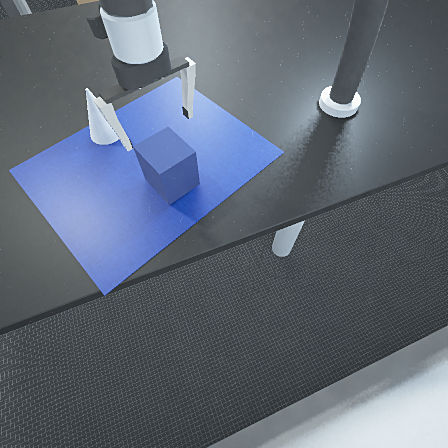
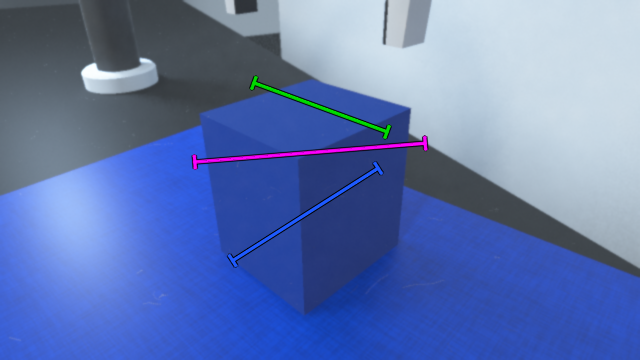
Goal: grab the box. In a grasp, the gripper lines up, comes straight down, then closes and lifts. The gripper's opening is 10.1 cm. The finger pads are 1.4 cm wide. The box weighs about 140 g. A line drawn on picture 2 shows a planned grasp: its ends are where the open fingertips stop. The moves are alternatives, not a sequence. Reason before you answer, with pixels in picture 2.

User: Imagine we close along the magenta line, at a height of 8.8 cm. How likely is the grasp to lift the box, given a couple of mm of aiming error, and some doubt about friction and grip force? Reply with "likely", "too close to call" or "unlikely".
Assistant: Open fingertips: [194, 162] and [425, 143]
Way in: clear.
The fingers overlap it by 0.2 cm from their tips.
They meet a corner or a slope.
That's too steep for friction to hold.
Answer: unlikely

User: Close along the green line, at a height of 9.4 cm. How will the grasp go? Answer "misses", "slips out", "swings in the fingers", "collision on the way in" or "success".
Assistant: Open fingertips: [253, 82] and [387, 131]
Way in: clear.
Between the pads: nothing. They close 0.4 cm short of it.
Answer: misses
